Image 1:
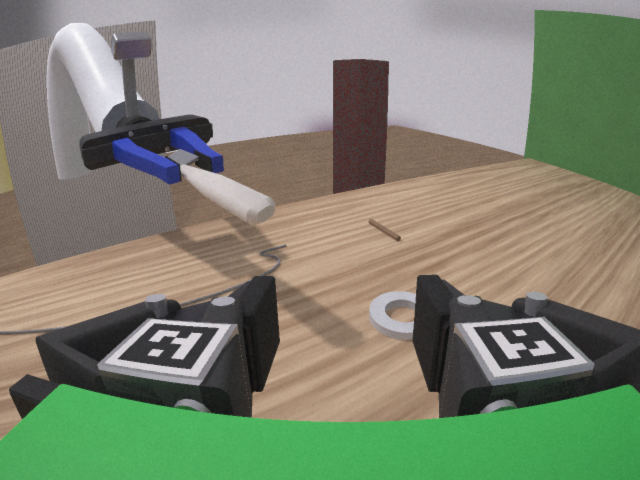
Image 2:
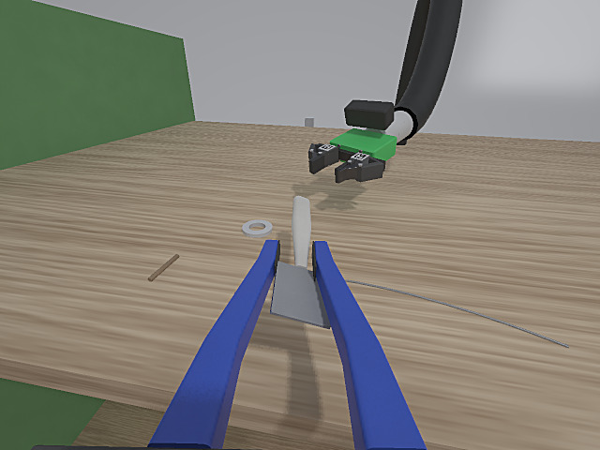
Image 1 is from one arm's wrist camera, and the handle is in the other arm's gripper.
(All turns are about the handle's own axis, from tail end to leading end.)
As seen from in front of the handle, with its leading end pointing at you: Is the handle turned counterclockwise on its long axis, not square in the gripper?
yes
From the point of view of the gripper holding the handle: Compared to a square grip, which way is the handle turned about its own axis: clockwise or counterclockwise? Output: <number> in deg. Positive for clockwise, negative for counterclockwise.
18
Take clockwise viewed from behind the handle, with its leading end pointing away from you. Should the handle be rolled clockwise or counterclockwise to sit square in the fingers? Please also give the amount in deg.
counterclockwise, 18°
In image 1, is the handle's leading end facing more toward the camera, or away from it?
toward
